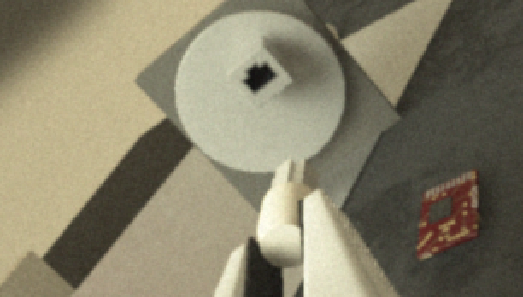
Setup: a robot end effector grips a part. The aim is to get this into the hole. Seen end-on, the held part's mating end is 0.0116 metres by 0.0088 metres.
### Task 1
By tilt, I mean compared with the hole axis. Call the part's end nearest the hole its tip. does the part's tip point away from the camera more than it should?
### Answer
no
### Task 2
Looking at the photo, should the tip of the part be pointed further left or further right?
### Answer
It should be pointed further left.
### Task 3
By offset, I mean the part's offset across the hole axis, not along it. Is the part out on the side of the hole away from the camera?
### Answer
Yes
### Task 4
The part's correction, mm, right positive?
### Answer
-12 mm
